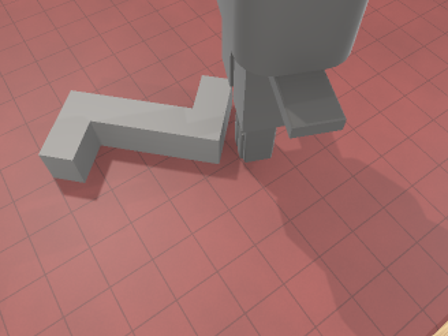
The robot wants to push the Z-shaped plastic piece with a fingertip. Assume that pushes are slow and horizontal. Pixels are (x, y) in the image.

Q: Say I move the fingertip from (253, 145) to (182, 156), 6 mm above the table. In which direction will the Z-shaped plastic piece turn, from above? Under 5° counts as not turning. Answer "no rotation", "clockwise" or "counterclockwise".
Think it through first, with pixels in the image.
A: In the image, it goes mostly left.
The center of mass is at (145, 127). Projected to the push's height, it's at (146, 133).
The push's line passes below the center of mass.
Pushing left, below the center of mass, turns it clockwise.
Answer: clockwise
